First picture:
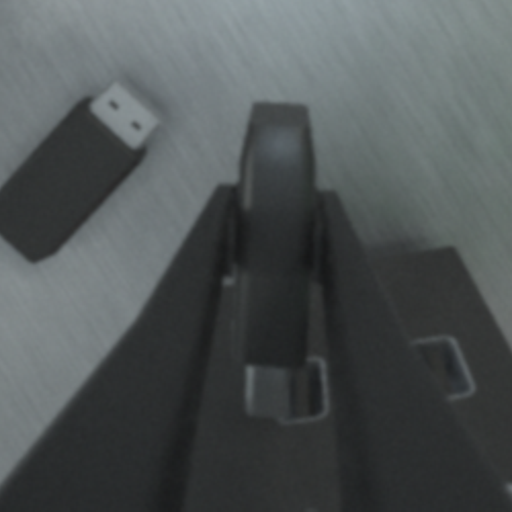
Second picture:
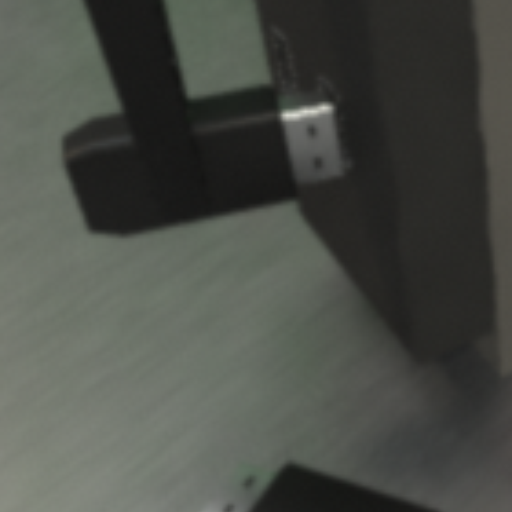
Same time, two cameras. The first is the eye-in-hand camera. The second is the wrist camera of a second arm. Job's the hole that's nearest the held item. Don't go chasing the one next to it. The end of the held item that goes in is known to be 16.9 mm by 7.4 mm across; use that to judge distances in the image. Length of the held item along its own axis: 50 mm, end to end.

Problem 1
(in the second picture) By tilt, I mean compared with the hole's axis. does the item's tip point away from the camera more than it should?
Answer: no
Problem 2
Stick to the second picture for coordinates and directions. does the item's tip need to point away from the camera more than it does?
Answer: yes
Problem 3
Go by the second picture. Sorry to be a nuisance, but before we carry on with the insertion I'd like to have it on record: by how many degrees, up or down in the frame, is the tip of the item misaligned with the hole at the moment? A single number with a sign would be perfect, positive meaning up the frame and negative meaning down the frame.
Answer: -8°
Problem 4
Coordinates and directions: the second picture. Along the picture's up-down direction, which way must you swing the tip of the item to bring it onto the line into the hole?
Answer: Upward
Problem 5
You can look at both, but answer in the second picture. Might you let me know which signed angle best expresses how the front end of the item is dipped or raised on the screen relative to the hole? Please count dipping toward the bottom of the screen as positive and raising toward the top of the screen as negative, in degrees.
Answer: +8°
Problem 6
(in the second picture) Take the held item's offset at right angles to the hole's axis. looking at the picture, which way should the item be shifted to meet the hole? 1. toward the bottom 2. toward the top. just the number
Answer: 2
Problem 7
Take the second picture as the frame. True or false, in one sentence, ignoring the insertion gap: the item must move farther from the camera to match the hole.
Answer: True, it must move farther from the camera.
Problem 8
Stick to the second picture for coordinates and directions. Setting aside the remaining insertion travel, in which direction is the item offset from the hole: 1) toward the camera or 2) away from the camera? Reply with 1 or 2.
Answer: 1
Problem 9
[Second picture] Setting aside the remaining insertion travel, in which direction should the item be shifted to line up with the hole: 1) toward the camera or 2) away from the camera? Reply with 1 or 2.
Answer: 2
